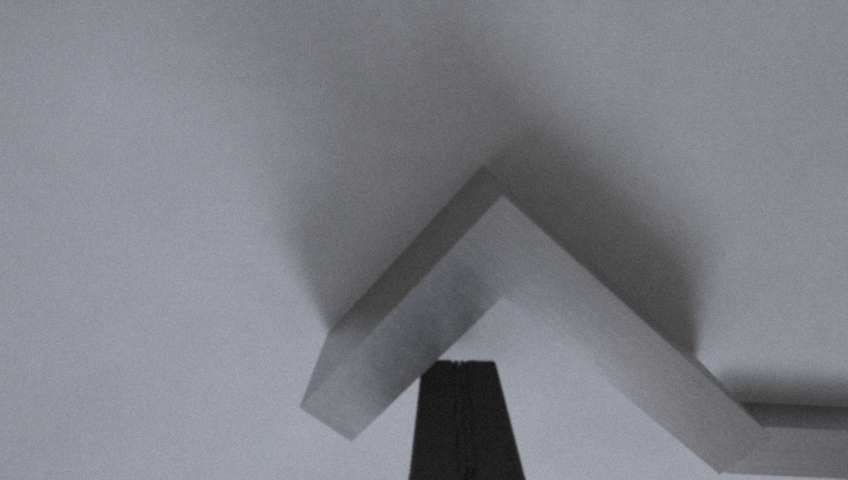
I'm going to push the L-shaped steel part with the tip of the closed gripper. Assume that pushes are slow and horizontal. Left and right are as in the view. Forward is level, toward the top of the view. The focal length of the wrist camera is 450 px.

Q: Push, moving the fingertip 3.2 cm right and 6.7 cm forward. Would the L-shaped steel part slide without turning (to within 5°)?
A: No.
